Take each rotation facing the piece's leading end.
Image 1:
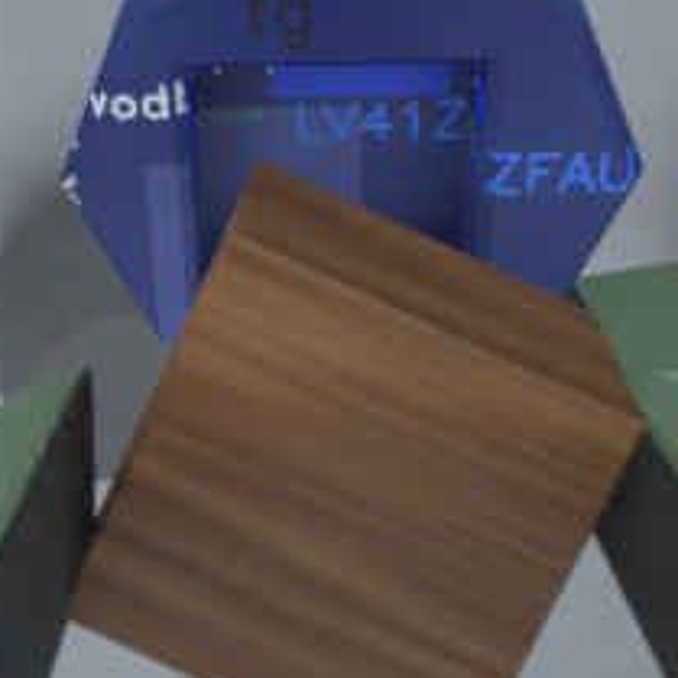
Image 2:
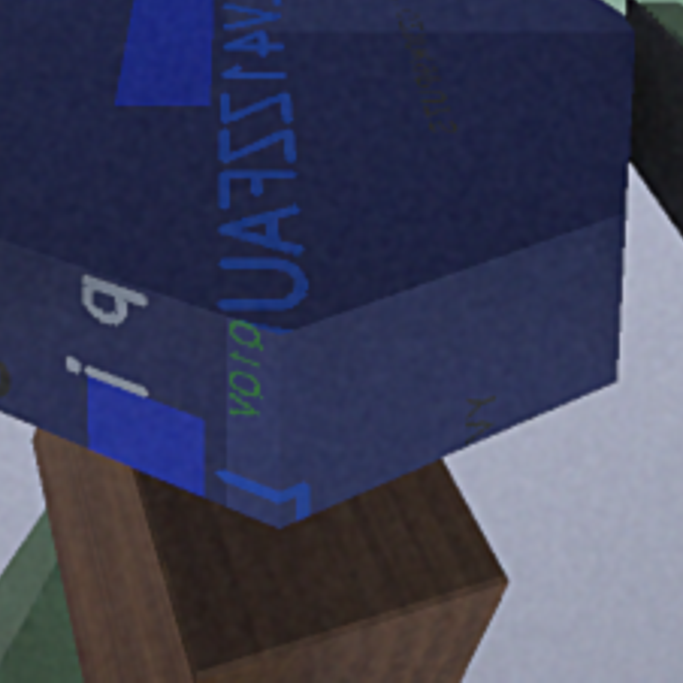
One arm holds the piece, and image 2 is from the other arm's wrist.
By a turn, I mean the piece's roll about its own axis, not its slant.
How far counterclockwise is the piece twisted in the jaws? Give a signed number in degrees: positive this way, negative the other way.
25
